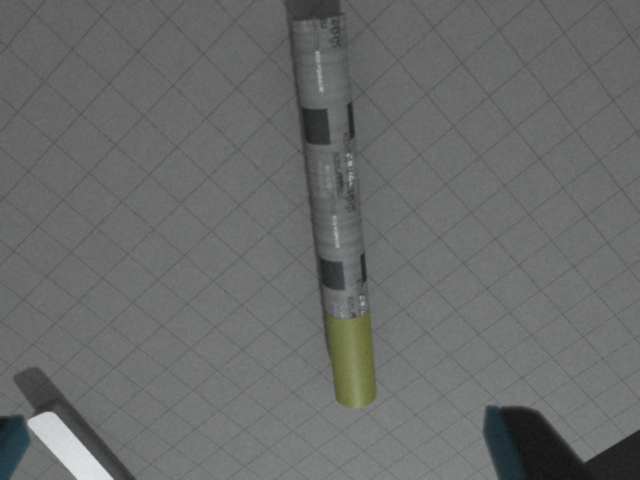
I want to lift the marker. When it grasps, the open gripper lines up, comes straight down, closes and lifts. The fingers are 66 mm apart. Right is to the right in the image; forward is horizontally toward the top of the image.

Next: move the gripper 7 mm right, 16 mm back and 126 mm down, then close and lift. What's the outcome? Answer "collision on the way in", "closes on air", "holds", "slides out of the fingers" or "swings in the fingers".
holds

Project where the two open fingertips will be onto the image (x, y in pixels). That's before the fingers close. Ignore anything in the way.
(212, 201) and (407, 197)
